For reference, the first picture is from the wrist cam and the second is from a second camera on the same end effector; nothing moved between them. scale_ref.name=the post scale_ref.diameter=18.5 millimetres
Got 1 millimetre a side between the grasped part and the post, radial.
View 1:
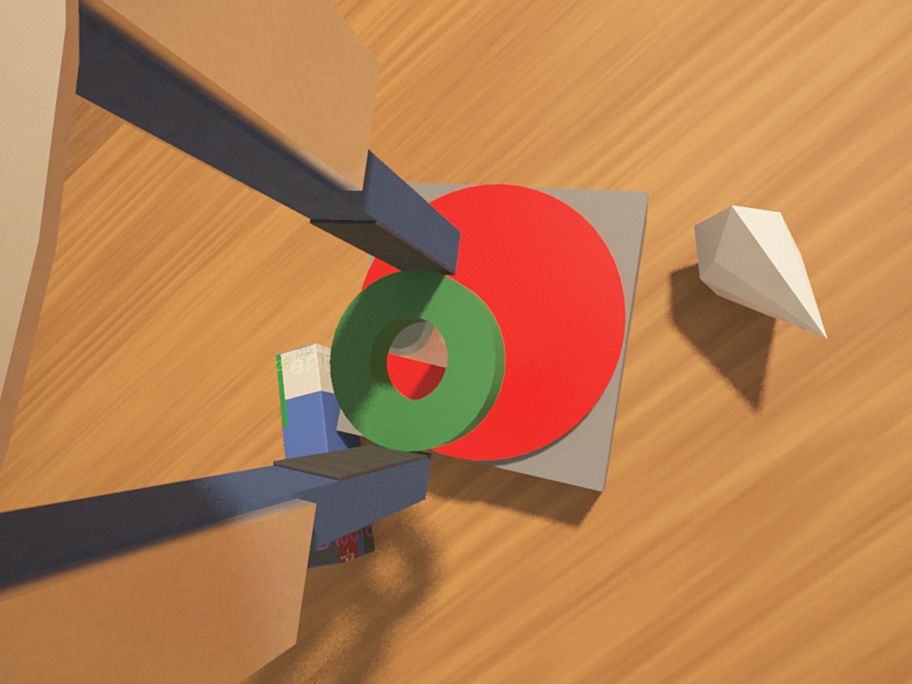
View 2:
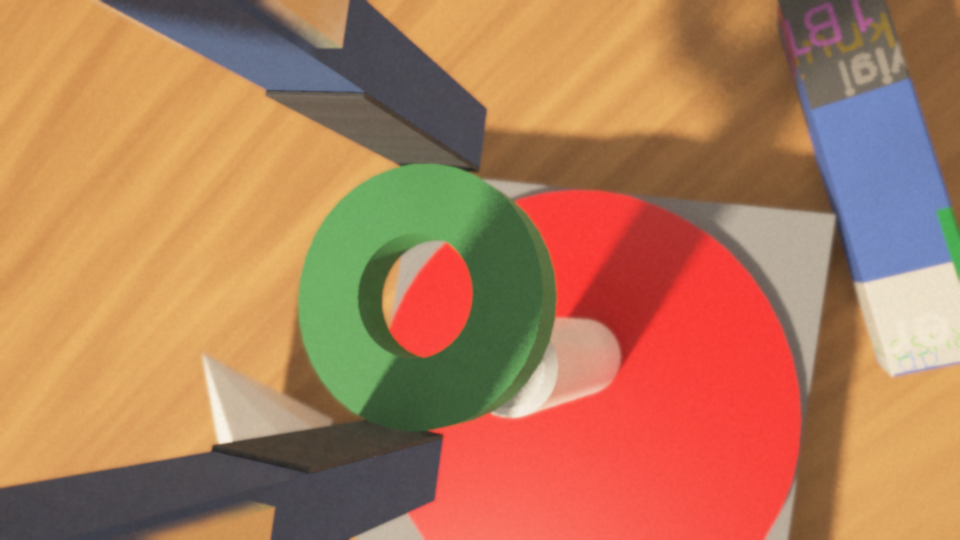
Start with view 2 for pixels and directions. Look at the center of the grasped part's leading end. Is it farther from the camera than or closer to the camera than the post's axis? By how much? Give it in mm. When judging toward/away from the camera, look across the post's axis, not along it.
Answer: 10.2 mm farther

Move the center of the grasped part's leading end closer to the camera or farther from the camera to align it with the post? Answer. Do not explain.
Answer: closer

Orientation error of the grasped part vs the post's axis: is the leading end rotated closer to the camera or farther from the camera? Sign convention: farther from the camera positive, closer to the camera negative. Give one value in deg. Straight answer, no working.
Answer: +1.2

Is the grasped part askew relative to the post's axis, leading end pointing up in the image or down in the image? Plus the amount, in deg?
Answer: 1.6° down

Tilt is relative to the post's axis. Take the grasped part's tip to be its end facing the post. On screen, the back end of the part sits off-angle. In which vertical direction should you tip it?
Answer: Down
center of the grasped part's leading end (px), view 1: (422, 361)
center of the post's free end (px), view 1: (400, 322)
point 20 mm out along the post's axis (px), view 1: (366, 308)
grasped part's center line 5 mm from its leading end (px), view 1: (414, 359)
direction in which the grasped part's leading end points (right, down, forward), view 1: [0.34, 0.10, 0.93]
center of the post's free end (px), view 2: (504, 366)
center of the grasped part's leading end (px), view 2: (435, 299)
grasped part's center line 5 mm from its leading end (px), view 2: (423, 296)
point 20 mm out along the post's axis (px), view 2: (461, 371)
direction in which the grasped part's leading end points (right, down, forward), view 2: [0.34, 0.10, 0.93]
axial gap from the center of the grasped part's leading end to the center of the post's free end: 7.6 mm
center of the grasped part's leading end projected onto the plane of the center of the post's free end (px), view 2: (452, 300)
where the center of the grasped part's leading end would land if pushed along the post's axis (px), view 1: (433, 364)
